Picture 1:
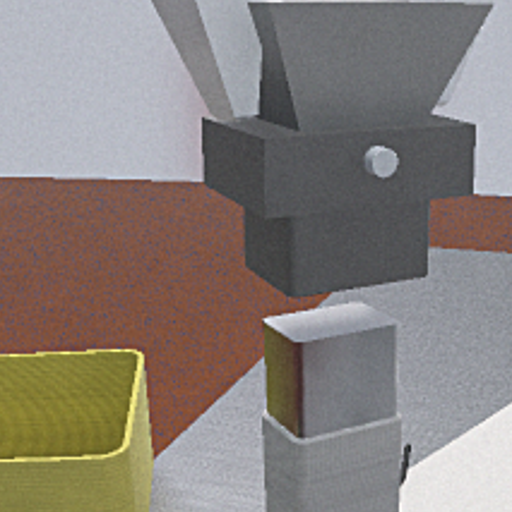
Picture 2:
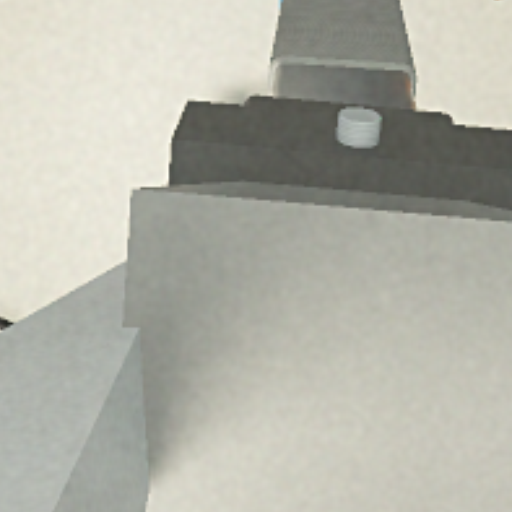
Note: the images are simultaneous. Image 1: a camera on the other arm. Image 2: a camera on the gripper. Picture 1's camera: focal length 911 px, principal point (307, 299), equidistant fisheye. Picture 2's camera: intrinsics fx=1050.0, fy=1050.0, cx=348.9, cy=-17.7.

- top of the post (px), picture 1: (330, 320)
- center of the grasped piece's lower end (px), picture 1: (334, 271)
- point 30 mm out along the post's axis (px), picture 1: (328, 179)
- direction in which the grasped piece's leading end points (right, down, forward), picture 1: [0.00, 0.94, 0.33]
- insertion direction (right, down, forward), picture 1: [0.02, 0.95, 0.30]
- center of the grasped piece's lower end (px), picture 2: (342, 179)
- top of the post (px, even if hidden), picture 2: (340, 160)
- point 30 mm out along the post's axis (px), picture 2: (341, 255)
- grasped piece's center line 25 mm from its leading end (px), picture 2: (344, 258)
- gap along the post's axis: 11.4 mm
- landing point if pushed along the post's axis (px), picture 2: (341, 148)
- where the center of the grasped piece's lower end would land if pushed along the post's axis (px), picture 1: (335, 323)
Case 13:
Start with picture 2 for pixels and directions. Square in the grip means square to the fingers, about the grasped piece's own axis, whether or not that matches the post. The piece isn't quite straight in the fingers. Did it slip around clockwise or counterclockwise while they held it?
It slipped around clockwise, 7 degrees.
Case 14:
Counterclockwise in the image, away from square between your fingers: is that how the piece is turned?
No
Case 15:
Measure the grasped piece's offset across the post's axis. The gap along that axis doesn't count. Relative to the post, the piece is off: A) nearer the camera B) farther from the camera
A
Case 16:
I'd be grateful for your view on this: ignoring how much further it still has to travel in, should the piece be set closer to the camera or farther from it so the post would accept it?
farther
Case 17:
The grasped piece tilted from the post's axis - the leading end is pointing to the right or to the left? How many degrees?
0 deg
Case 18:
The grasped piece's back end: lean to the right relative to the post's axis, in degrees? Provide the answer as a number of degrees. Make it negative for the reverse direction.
0
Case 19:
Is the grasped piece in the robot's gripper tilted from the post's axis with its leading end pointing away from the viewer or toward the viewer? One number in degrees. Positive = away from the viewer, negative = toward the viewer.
2
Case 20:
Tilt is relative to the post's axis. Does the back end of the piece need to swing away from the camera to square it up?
Yes
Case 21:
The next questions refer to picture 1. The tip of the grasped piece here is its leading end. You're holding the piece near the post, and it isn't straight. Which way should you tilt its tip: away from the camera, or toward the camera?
toward
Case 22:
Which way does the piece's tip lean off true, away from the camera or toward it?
Away
